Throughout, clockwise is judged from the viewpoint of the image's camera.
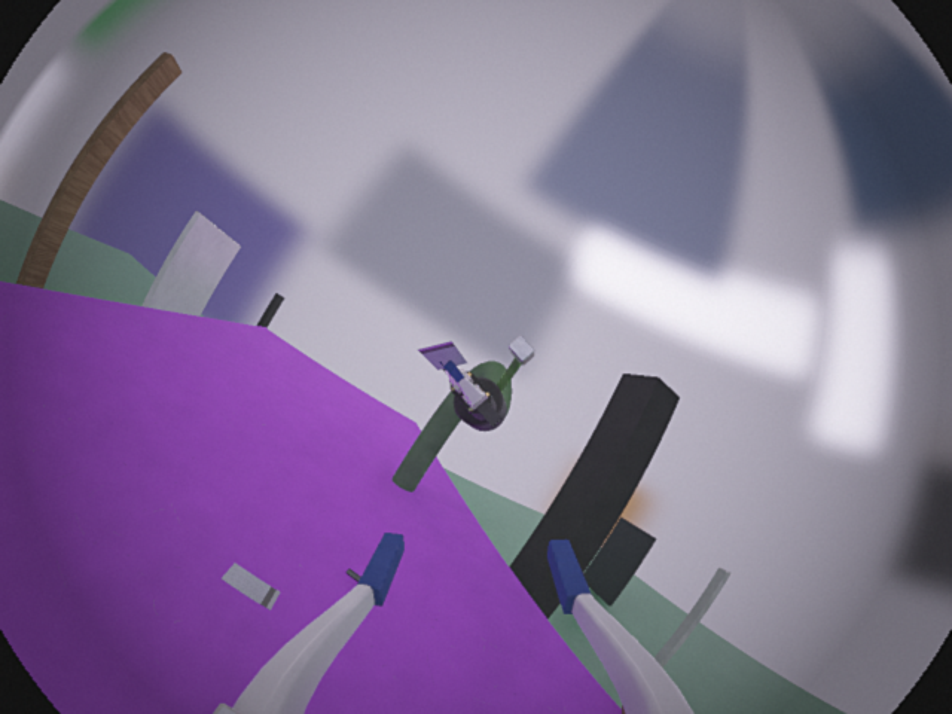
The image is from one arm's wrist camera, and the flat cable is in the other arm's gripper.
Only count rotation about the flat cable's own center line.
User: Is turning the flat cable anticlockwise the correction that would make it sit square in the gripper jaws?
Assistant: Yes
